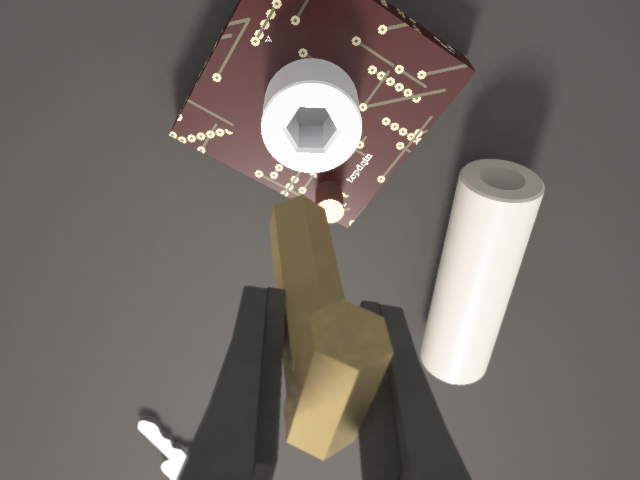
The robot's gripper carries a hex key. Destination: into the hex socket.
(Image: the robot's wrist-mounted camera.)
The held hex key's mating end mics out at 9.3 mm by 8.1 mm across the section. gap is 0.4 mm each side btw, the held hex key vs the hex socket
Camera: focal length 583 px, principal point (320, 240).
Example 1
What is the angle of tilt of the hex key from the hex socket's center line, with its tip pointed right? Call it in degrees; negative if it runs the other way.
-7
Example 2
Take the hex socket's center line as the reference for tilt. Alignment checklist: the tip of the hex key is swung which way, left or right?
left
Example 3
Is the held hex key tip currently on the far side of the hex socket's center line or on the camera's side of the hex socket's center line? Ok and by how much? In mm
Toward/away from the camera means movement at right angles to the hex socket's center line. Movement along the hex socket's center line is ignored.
far side, 0.2 mm
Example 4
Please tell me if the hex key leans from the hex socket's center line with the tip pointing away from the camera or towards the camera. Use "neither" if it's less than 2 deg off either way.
towards
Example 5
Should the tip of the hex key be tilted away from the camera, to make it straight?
Yes
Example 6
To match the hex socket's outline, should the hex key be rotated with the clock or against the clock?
with
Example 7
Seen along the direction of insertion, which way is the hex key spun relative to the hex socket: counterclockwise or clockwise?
It's spun counterclockwise.
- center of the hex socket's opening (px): (311, 129)
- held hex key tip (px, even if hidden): (296, 216)
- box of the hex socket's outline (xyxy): [287, 108, 335, 149]
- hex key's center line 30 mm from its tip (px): (321, 373)
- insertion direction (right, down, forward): [-0.02, -0.60, 0.80]
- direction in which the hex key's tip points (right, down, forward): [-0.13, -0.65, 0.75]
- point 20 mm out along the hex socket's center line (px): (312, 182)
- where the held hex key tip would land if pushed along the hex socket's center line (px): (299, 130)
